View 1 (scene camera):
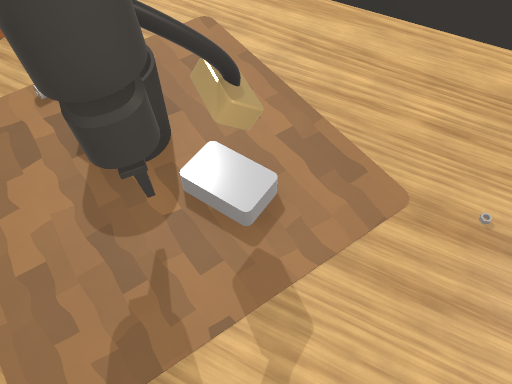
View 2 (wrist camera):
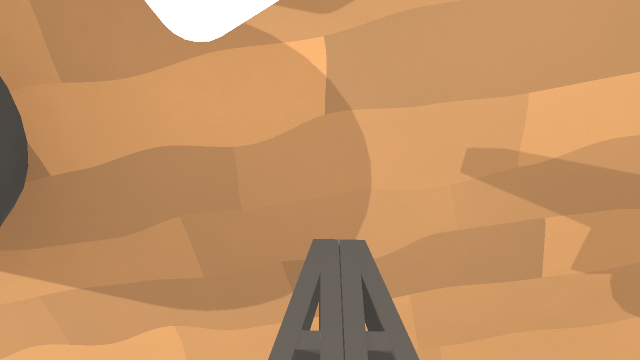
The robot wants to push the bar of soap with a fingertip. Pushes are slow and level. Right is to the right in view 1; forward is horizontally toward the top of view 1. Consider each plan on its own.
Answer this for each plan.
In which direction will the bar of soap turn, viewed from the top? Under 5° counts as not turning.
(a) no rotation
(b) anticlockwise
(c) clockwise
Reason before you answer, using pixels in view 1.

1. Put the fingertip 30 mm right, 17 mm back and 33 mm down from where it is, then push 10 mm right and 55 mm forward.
Center of mass: [229, 182]
Path: [186, 228] to [201, 181]
Looking along the push, its line passes 28 mm left of the center of mass.
Pushing on the left turns it clockwise.
Answer: c

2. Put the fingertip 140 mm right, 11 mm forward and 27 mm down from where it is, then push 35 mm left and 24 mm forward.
Center of mass: [229, 182]
Path: [303, 199] to [266, 179]
Looking along the push, its line passes 22 mm right of the center of mass.
Pushing on the right turns it counterclockwise.
Answer: b
